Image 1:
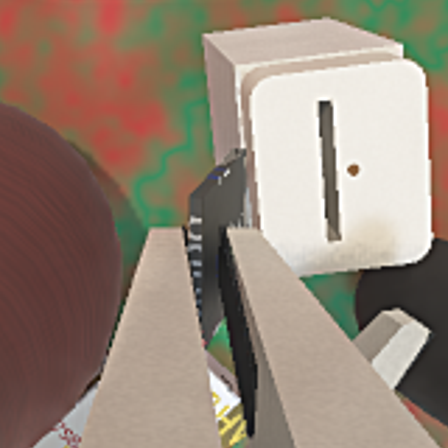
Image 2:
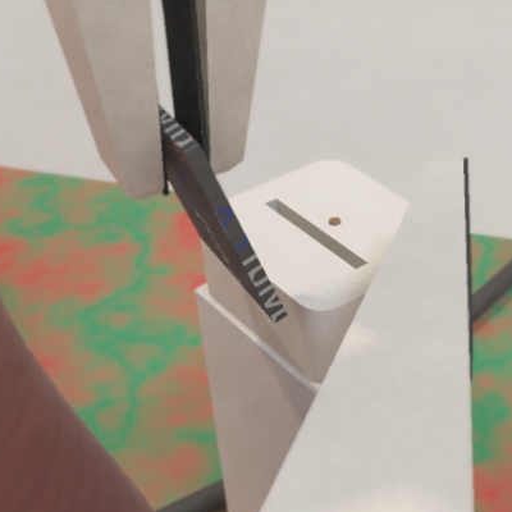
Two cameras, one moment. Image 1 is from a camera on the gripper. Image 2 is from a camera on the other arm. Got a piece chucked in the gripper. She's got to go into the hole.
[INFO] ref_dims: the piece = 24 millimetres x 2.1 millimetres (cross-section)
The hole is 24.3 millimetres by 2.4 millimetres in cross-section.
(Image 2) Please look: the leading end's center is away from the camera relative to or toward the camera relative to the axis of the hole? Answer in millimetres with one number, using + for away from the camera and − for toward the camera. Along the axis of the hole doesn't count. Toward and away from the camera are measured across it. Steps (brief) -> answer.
Image 2: leading end at (242, 275), hole at (314, 232)
Image 1: leading end at (237, 218), hole at (329, 172)
Let g be the gap along the axis, d the offset away from image 2's camera, and s the offset to the right in image 2
s ≈ -11.2 mm
In image 2 it looks -5.4 mm out along the axis: 0.83 g + 0.56 d + 0.02 s = -5.4
In image 1 it looks -16.2 mm across the axis (right is positive): 0.93 d + 0.36 s = -16.2
Solving: g = 2.6 mm, d = -13.1 mm
Final answer: -13.1

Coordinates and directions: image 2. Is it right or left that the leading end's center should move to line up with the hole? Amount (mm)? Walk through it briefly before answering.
Leading end at (242, 275), hole at (314, 232)
Gap along the axis ≈ 2.5 mm
Pushed straight in, it lands at (244, 289)
Its miss has a component of 75.0 px left
Scale that way ≈ 6.72 px/mm
Offset = 75.0 / 6.72 = 11.2 mm
Final answer: Right, 11.2 mm

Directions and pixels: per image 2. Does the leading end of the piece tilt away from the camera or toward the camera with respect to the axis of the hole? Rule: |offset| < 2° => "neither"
Away

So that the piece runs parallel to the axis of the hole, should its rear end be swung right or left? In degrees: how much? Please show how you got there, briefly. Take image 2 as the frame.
Leading end at (242, 275)
20 mm back along its center line: (188, 175)
If it were straight, that would be at (228, 155)
The difference has a component of 40.6 px left
At about 7.71 px/mm, that's 40.6 / 7.71 = 5.3 mm
Its rear end leans asin(5.3 / 20) = 15° that way, so its leading end points right
Final answer: Right, 15°

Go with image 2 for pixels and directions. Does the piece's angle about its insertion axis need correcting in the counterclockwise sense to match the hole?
Yes.

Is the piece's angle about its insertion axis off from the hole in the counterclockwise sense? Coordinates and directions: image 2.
No.
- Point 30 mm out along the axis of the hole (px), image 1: (373, 218)
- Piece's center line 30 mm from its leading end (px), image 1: (197, 275)
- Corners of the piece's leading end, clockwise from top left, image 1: (233, 147), (246, 148), (241, 286), (229, 285)
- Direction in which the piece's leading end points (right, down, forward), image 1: [0.29, -0.30, 0.91]
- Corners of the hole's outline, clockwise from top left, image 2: (263, 203), (276, 198), (368, 262), (355, 269)
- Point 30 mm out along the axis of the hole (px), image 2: (301, 57)
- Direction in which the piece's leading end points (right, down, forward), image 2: [0.22, 0.71, 0.67]
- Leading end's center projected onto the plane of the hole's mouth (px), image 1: (235, 214)
